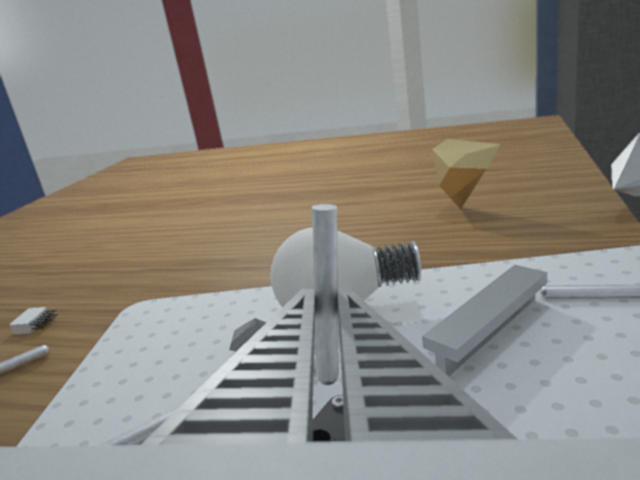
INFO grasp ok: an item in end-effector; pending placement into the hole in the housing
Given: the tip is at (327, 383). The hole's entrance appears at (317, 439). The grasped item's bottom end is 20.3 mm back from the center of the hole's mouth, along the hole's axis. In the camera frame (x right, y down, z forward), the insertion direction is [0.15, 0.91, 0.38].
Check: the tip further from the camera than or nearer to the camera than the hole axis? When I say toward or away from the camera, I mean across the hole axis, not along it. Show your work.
Tip at (327, 383), hole at (317, 439)
Gap along the axis ≈ 20.3 mm
Pushed straight in, it lands at (336, 429)
Its miss has a component of 5.0 px further from the camera
Scale that way ≈ 2.04 px/mm
Offset = 5.0 / 2.04 = 2.5 mm
So: Further

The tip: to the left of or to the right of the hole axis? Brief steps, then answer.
Tip at (327, 383), hole at (317, 439)
Gap along the axis ≈ 20.3 mm
Pushed straight in, it lands at (336, 429)
Its miss has a component of 20.1 px to the right
Scale that way ≈ 2.84 px/mm
Offset = 20.1 / 2.84 = 7.1 mm
So: Right

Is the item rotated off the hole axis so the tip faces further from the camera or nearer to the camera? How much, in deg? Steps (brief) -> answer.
If it were straight, the item would be seen about 52° from end-on
It's seen about 58° from end-on
Its rear end leans 58 - 52 = 6° further from the camera, so its tip points nearer to the camera
So: Nearer, 6°

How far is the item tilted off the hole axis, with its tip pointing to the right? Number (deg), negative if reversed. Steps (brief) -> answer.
Tip at (327, 383)
50 mm back along its center line: (325, 242)
If it were straight, that would be at (303, 250)
The difference has a component of 23.2 px to the right
At about 3.24 px/mm, that's 23.2 / 3.24 = 7.2 mm
Its rear end leans asin(7.2 / 50) = 8° that way, so its tip points to the left
So: -8

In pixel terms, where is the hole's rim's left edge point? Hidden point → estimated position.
(304, 441)

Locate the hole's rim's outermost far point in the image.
(315, 429)

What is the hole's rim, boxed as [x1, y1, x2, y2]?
[303, 429, 330, 449]

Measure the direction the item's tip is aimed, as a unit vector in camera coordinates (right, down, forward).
[0.02, 0.96, 0.28]

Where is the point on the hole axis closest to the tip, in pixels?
(308, 392)

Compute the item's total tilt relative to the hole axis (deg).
10°
